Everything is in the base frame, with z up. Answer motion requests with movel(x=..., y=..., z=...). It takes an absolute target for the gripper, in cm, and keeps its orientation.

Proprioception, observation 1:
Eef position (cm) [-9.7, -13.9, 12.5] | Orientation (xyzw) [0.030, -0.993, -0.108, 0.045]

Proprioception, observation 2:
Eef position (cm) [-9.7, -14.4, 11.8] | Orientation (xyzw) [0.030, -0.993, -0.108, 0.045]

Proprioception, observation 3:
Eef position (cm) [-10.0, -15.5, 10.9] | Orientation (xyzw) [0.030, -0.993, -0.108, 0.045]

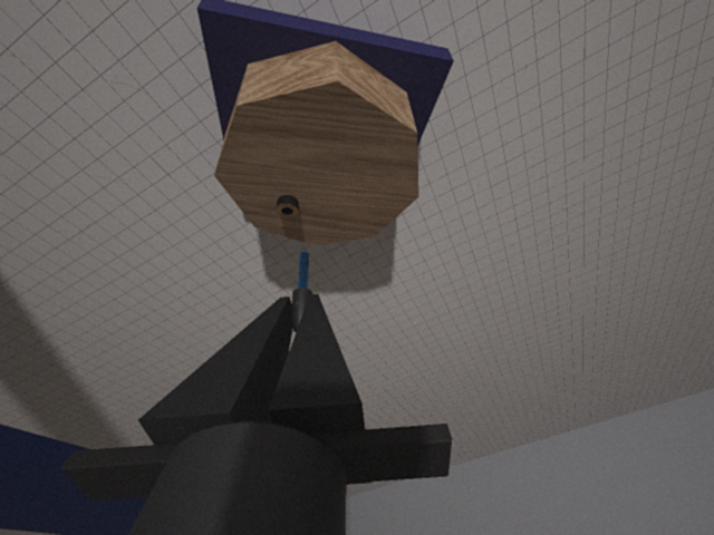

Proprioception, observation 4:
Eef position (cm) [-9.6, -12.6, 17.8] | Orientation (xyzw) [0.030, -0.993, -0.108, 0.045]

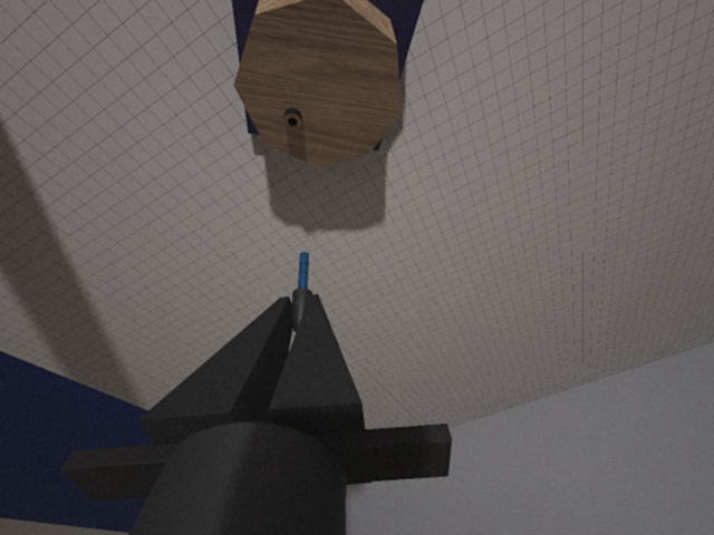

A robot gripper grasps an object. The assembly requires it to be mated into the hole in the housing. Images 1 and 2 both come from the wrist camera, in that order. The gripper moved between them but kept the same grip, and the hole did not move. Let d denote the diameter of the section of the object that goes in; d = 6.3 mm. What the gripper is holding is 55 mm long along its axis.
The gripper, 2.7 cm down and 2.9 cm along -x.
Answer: movel(x=-12.5, y=-12.6, z=15.1)

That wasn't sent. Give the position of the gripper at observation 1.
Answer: [-9.7, -13.9, 12.5]
